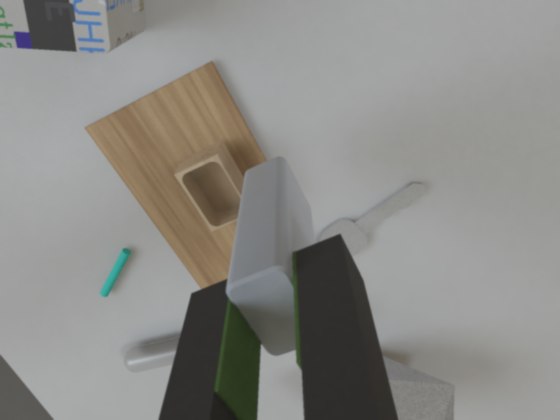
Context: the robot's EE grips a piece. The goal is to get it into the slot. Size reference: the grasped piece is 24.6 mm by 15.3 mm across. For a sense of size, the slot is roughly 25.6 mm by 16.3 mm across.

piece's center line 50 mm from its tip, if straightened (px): (277, 282)
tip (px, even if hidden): (278, 191)
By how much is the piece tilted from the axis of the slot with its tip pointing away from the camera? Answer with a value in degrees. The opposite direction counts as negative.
0
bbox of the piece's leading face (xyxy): [245, 155, 310, 225]
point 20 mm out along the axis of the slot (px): (207, 221)
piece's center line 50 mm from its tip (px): (277, 283)
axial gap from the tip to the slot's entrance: 16.3 mm
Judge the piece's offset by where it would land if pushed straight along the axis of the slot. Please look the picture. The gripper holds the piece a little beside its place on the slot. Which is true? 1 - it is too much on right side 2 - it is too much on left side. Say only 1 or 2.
1
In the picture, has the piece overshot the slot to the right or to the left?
It has overshot to the right.
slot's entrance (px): (214, 195)
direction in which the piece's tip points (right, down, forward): [0.00, -0.49, 0.87]
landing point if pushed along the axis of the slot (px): (278, 172)
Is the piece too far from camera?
No
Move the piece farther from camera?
Yes
